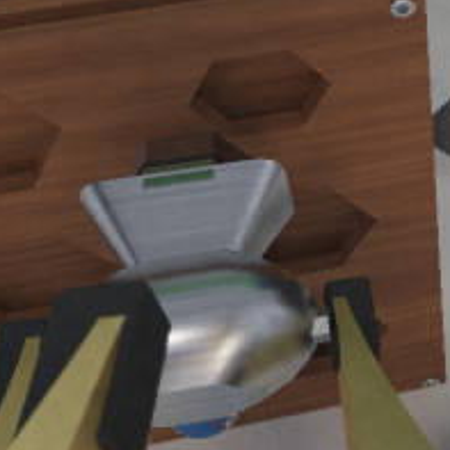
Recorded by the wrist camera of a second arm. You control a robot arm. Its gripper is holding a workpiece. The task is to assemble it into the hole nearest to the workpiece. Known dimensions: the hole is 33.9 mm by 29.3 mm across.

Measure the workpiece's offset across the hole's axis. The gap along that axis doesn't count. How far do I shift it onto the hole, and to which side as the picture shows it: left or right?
17.0 mm to the right
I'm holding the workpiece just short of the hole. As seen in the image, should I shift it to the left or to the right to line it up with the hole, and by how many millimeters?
To the right, 17.0 mm
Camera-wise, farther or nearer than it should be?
Farther
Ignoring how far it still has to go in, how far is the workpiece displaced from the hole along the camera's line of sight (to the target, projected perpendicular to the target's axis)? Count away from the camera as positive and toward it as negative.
+8.1 mm
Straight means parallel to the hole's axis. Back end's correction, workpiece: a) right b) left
a
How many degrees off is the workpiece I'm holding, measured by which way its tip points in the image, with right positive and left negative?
3°
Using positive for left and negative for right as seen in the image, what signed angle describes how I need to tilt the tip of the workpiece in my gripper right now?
3°
